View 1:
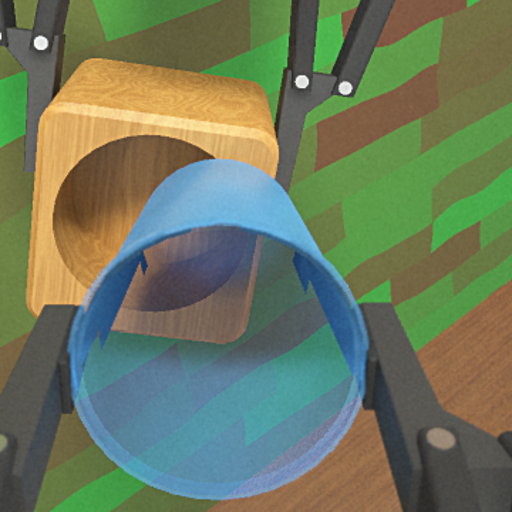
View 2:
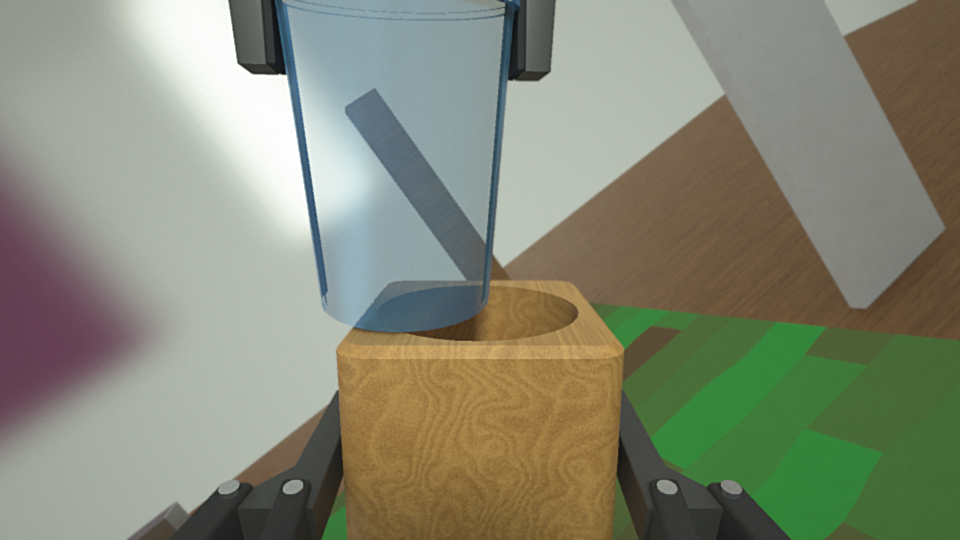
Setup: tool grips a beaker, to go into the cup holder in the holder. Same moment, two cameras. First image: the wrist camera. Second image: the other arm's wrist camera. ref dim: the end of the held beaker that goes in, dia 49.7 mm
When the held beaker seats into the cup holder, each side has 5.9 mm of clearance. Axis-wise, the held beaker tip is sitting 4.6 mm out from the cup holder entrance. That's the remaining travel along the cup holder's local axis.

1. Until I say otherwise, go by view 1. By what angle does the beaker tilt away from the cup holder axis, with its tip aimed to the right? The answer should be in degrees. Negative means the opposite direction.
1
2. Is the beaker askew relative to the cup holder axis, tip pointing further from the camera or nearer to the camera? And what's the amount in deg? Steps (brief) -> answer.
Tip at [219, 237]
50 mm back along its center line: [219, 303]
If it were straight, that would be at [219, 331]
The difference has a component of 26.0 px nearer to the camera
At about 3.56 px/mm, that's 26.0 / 3.56 = 7.3 mm
Its back end leans asin(7.3 / 50) = 8° that way, so its tip points further from the camera
Final answer: 8° further
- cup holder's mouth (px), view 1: [151, 227]
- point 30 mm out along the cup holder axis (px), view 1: [141, 275]
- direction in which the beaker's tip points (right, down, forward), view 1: [-0.03, -0.18, 0.98]
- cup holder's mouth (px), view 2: [477, 308]
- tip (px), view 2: [407, 295]
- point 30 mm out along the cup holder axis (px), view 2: [477, 210]
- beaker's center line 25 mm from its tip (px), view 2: [404, 214]
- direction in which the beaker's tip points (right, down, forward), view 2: [-0.02, 0.94, 0.35]
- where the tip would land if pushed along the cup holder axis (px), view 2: [407, 309]
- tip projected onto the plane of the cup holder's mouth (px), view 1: [219, 230]
